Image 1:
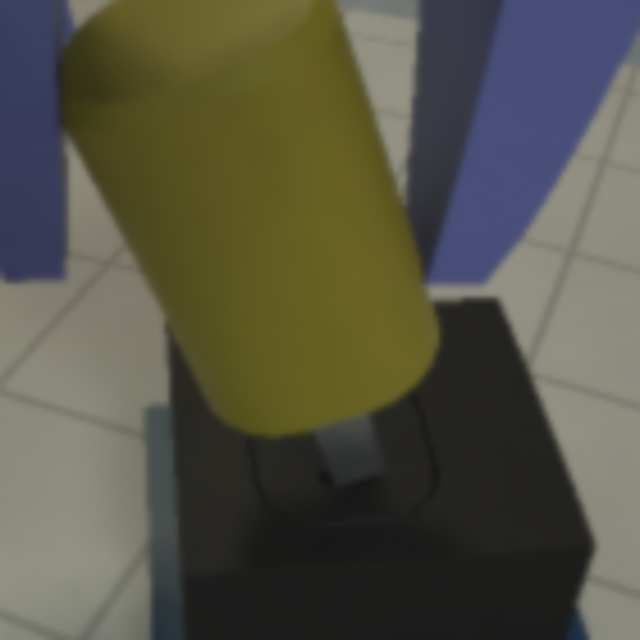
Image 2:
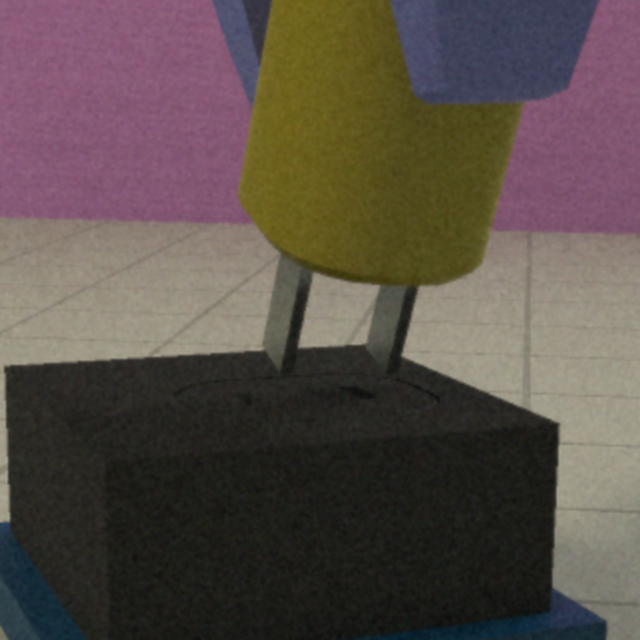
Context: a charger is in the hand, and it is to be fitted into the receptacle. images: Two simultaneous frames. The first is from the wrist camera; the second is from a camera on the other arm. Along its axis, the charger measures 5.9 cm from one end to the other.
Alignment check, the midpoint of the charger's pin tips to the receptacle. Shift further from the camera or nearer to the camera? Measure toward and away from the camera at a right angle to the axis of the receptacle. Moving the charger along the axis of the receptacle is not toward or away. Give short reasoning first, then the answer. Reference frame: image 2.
Image 2: leading end at (329, 362), receptacle at (306, 396)
Image 1: leading end at (353, 436), receptacle at (339, 440)
Let g be the gap along the axis, d the offset away from image 2's camera, and s the offset to the right in image 2
s ≈ 2.5 mm
In image 2 it looks 3.8 mm out along the axis: 0.98 g + 0.21 d = 3.8
In image 1 it looks 1.7 mm across the axis (right is positive): 0.98 d - 0.19 s = 1.7
Solving: g = 3.4 mm, d = 2.2 mm
Final answer: Nearer
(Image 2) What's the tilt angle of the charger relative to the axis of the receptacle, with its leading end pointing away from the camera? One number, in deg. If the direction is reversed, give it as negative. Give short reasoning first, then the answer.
If it were straight, the charger would be seen about 79° from end-on
It's seen about 65° from end-on
Its tail end leans 79 - 65 = 14° nearer to the camera, so its leading end points further from the camera
Final answer: +14
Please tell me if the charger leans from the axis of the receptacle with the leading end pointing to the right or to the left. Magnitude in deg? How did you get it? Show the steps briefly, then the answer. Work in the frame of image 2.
Leading end at (329, 362)
30 mm back along its center line: (386, 105)
If it were straight, that would be at (333, 87)
The difference has a component of 51.7 px to the right
At about 9.48 px/mm, that's 51.7 / 9.48 = 5.5 mm
Its tail end leans asin(5.5 / 30) = 11° that way, so its leading end points to the left
Final answer: 11 degrees left
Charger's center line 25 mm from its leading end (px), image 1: (296, 288)
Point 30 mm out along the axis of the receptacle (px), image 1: (350, 237)
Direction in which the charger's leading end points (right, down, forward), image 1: [0.40, 0.58, 0.71]
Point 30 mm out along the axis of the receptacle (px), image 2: (309, 120)
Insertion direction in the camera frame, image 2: [-0.01, 0.97, 0.23]
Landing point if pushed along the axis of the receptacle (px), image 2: (328, 392)
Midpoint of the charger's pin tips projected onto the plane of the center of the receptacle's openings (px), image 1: (352, 457)
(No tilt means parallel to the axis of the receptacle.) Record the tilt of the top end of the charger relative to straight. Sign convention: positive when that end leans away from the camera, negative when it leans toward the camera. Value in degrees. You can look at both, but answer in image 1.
-8°
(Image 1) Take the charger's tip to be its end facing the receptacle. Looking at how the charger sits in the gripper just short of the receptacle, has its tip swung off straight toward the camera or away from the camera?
Its tip has swung 8° away from the camera.
